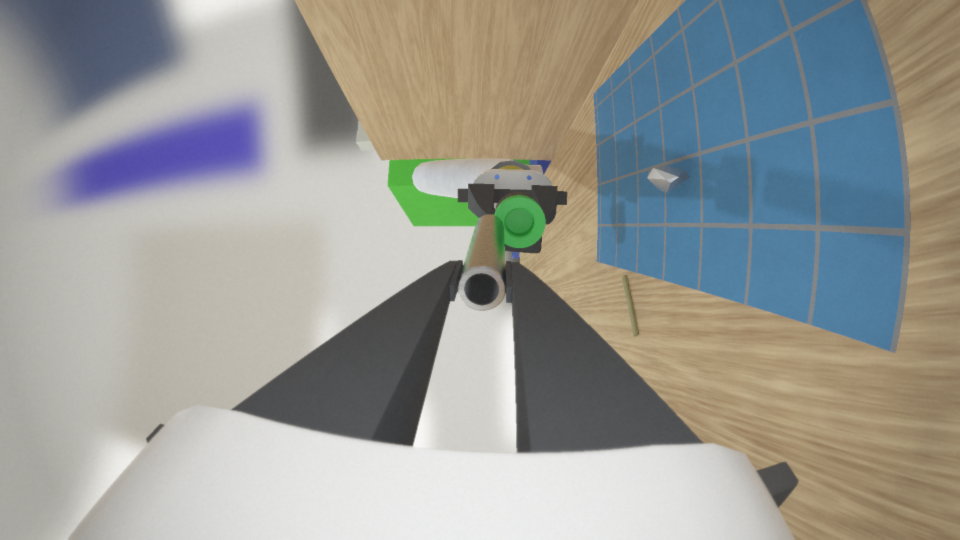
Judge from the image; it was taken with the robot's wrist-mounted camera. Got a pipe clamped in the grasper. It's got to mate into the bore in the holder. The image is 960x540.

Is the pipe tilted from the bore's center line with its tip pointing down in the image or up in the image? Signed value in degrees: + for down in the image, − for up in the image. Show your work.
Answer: Tip at [489, 228]
50 mm back along its center line: [486, 250]
If it were straight, that would be at [486, 250]
The difference has a component of 0.0 px down in the image
At about 1.85 px/mm, that's 0.0 / 1.85 = 0.0 mm
Its rear end leans asin(0.0 / 50) = 0° that way
So: 0

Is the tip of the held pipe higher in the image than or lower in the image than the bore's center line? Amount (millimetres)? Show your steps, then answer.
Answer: Tip at [489, 228], bore at [519, 223]
Gap along the axis ≈ 7.9 mm
Pushed straight in, it lands at [489, 225]
Its miss has a component of 3.1 px down in the image
Scale that way ≈ 1.45 px/mm
Offset = 3.1 / 1.45 = 2.1 mm
So: Lower, 2.1 mm

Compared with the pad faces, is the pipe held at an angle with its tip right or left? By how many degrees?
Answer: 0 deg
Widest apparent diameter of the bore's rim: 28 px
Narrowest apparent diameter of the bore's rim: 28 px
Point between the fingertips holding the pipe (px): [484, 267]
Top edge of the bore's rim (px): [520, 209]
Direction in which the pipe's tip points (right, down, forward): [0.06, -0.32, 0.94]
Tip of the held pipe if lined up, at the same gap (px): [520, 225]
